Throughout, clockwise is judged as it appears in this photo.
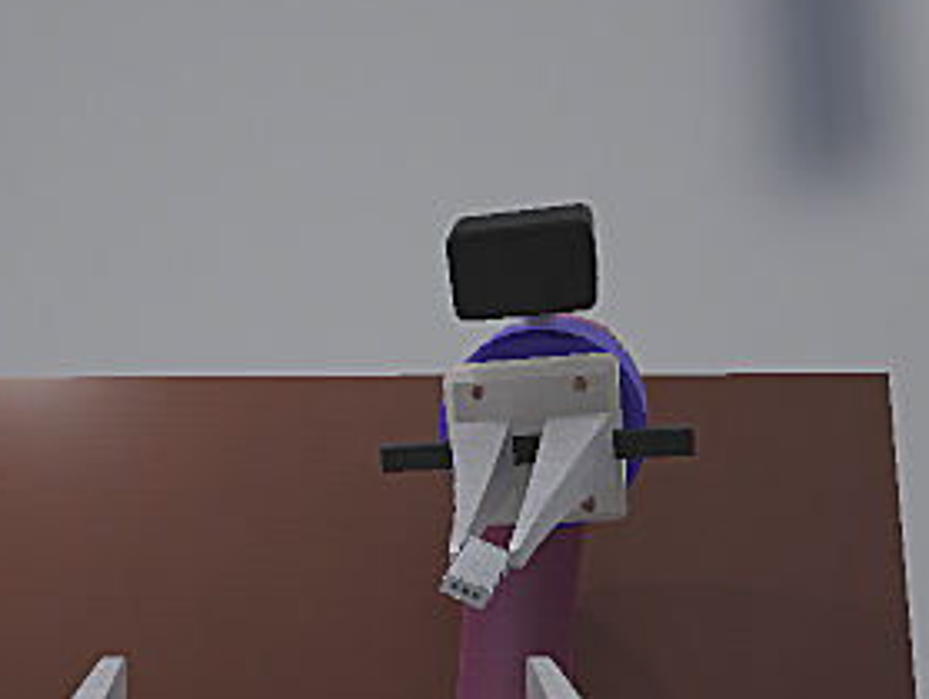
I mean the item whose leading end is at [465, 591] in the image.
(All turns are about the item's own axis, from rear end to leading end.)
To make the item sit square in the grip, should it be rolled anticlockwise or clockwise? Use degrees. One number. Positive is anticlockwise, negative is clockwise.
26
